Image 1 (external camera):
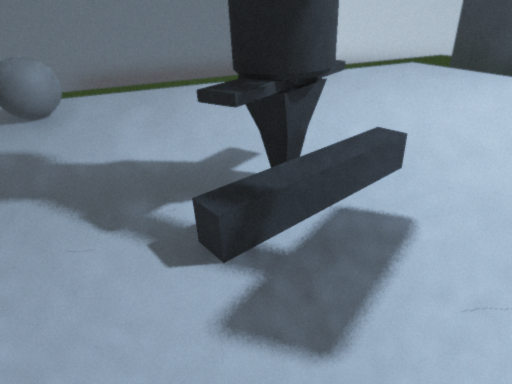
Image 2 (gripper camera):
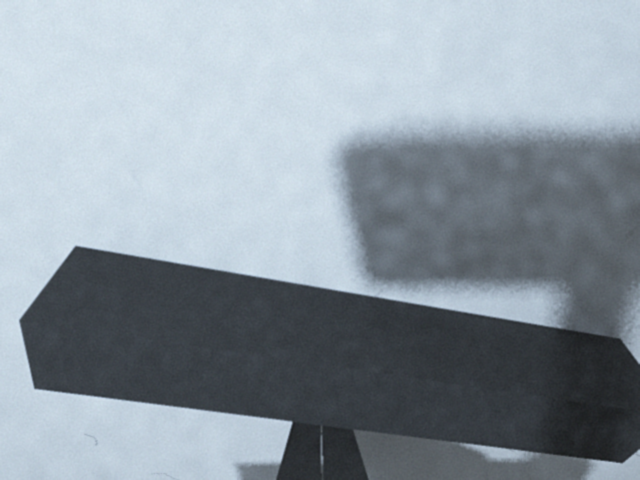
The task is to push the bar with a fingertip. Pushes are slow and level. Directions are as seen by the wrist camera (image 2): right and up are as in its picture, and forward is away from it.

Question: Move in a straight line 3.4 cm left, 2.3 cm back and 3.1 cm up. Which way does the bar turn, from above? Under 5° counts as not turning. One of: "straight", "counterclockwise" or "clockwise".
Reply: clockwise

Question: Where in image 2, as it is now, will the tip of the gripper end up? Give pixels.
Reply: [179, 321]

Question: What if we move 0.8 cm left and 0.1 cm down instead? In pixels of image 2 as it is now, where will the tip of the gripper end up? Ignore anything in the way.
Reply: [295, 420]
